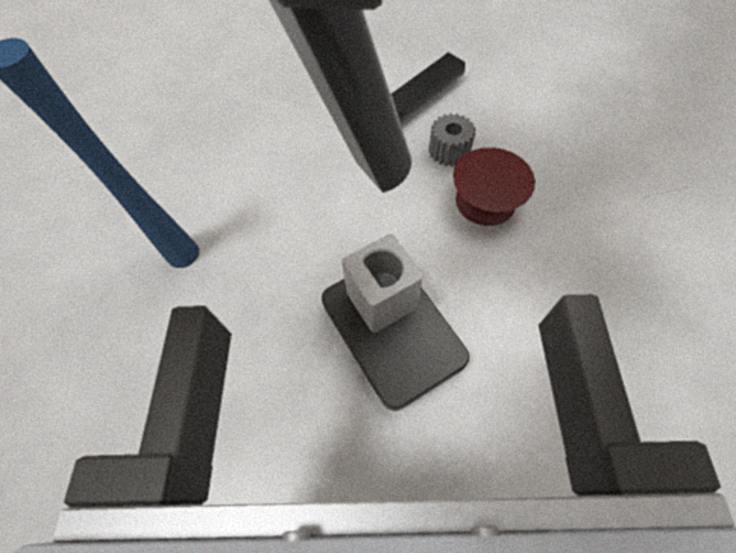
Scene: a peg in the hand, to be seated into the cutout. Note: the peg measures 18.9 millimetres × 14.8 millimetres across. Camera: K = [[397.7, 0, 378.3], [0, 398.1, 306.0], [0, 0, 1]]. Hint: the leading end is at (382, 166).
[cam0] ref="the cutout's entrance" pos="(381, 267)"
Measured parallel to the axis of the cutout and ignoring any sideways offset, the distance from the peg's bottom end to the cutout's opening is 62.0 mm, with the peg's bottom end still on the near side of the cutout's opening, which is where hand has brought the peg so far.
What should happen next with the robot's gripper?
Swing the peg's back end 16° to the right and 6° away from the viewer, pivoting on its leading end. Move the peg 1.5 mm toward the viewer. Then push it straight in.
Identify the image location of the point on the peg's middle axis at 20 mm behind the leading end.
(361, 120)
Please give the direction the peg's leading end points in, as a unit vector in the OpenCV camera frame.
[0.28, 0.29, 0.91]
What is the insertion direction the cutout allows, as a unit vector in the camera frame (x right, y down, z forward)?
[0.01, 0.40, 0.92]
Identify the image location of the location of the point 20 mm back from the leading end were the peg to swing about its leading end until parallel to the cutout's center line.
(382, 112)
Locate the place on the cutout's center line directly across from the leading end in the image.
(381, 170)
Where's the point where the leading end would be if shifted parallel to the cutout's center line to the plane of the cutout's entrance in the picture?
(382, 265)
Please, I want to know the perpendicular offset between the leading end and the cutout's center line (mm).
1.5 mm
